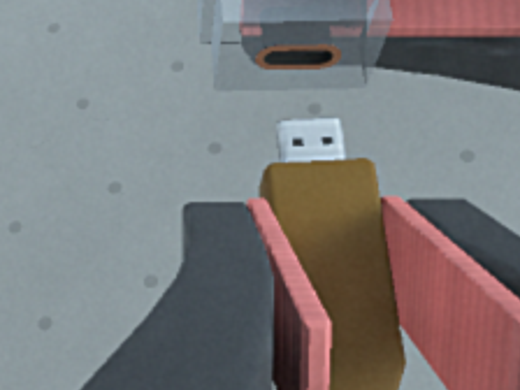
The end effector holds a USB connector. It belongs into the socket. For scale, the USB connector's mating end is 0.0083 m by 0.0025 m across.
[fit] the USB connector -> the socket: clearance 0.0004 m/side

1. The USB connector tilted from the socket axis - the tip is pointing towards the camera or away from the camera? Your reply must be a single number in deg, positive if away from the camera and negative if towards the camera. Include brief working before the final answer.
Tip at (307, 121)
30 mm back along its center line: (338, 358)
If it were straight, that would be at (336, 352)
The difference has a component of 7.2 px away from the camera
At about 2.52 px/mm, that's 7.2 / 2.52 = 2.9 mm
Its rear end leans asin(2.9 / 30) = 6° that way, so its tip points towards the camera
Final answer: -6
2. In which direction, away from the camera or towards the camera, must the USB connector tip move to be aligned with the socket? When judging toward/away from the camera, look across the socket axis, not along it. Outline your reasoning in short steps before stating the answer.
Tip at (307, 121), socket at (298, 57)
Gap along the axis ≈ 8.9 mm
Pushed straight in, it lands at (300, 64)
Its miss has a component of 6.9 px away from the camera
Scale that way ≈ 4.43 px/mm
Offset = 6.9 / 4.43 = 1.6 mm
Final answer: Towards
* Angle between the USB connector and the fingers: 55 degrees
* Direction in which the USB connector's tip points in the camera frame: [-0.05, -0.93, 0.37]
